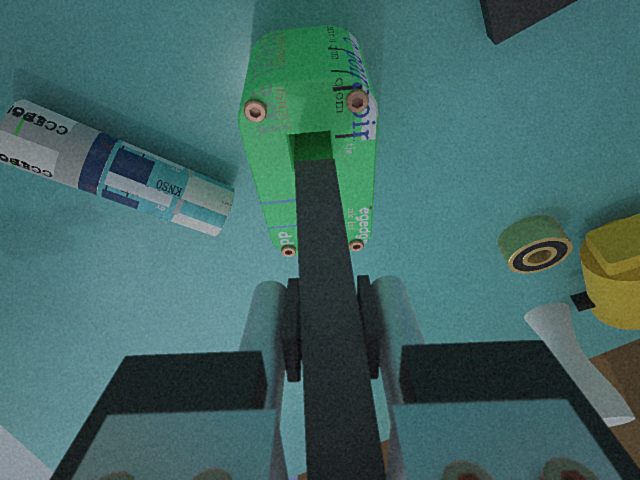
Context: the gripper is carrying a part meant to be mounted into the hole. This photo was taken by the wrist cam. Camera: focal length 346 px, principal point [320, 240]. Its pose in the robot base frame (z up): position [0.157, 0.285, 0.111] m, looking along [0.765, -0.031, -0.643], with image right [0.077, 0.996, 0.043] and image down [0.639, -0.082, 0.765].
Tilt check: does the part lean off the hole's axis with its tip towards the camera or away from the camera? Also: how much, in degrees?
0°
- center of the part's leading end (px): [315, 175]

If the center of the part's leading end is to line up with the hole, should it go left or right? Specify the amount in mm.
left, 0.6 mm

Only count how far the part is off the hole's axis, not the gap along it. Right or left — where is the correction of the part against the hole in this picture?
Left

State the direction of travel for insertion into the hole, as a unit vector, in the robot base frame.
[0.00, 0.00, -1.00]
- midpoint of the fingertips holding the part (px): [329, 297]
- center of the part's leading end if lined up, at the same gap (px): [312, 174]
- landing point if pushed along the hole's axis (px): [314, 153]

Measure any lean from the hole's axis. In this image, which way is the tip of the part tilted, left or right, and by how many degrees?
Left, 2 degrees

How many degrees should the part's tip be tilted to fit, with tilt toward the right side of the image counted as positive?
2°
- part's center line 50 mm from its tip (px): [335, 377]
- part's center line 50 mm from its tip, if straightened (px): [326, 377]
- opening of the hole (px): [311, 151]

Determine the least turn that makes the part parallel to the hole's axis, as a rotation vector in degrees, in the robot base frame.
[2, 0, 0]
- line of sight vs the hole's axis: 36°

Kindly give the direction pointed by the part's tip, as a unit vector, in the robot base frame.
[0.00, -0.03, -1.00]

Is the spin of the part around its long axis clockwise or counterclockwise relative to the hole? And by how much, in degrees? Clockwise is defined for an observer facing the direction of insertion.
clockwise, 2°

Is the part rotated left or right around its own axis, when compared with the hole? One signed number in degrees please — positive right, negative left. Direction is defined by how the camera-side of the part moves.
2

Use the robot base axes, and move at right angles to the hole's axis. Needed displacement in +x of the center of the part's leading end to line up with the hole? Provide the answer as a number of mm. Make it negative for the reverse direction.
-0.6
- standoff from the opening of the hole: 9.3 mm

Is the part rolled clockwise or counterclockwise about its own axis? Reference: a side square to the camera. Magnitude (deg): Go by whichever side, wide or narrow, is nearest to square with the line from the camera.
clockwise, 1°
